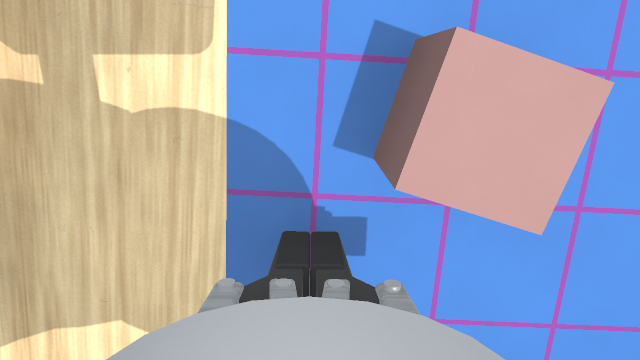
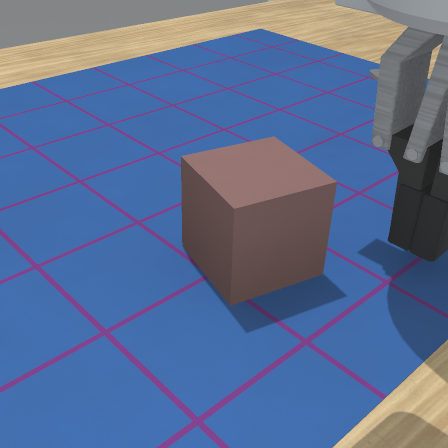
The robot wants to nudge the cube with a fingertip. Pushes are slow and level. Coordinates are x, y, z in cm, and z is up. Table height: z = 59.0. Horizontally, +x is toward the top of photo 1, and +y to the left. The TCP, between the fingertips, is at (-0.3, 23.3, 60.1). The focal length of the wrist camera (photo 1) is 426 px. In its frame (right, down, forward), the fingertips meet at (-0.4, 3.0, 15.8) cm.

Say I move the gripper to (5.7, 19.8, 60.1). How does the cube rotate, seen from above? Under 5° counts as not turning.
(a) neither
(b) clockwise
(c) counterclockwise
b

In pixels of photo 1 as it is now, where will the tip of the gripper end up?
(413, 96)

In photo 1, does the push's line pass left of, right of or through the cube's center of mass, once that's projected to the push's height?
Left of it

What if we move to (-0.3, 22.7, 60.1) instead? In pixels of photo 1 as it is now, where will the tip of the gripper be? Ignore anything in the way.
(325, 261)
